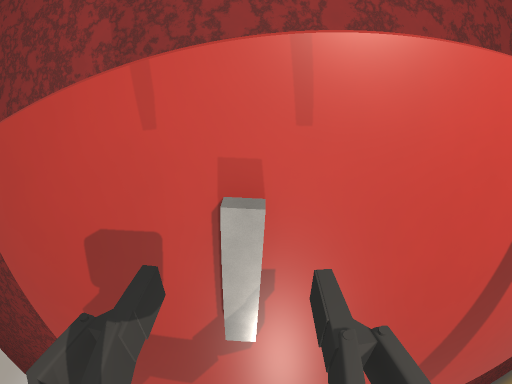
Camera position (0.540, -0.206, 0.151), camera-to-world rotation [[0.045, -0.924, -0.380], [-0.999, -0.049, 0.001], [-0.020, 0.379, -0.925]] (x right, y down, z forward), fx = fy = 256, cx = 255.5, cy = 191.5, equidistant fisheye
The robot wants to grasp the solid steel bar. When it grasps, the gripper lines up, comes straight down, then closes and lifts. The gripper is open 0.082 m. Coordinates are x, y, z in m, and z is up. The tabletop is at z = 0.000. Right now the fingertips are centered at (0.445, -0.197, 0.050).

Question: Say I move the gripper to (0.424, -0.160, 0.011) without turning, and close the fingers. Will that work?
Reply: No.
